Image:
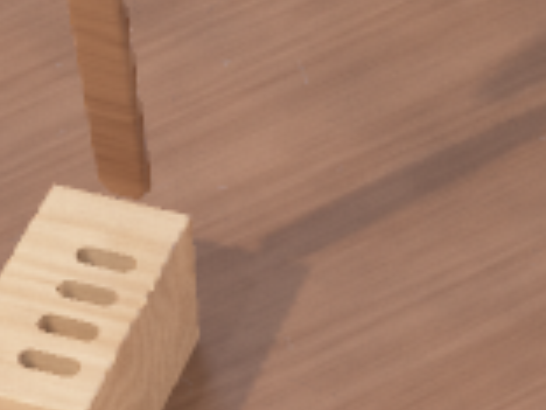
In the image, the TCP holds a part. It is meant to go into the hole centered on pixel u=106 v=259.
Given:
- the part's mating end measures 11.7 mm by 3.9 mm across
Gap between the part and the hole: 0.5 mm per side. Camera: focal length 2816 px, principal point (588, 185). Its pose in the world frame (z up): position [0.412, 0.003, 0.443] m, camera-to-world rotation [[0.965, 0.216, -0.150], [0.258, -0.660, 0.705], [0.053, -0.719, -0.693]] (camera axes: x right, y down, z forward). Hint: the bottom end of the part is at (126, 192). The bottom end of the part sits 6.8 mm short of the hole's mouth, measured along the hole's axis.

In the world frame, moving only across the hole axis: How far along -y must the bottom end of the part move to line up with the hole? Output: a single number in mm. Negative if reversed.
13
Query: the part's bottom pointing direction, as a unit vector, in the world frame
[-0.02, 0.15, -0.99]
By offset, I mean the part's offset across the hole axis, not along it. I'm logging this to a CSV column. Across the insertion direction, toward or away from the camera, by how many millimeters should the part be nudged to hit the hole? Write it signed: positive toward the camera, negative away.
12
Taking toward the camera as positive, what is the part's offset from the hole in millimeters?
-12 mm
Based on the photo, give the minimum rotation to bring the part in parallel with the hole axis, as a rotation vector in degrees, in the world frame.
[-9, -1, 0]
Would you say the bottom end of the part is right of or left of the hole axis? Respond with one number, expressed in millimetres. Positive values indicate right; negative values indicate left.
5
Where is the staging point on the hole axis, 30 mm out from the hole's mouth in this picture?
(96, 150)
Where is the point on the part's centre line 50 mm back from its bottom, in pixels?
(101, 31)
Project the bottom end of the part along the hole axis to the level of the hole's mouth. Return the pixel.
(128, 216)
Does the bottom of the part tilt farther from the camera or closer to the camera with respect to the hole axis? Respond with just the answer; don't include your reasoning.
farther
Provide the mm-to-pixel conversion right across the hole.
5.1
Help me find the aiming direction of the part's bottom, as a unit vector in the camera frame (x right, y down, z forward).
[-0.04, 0.60, 0.80]
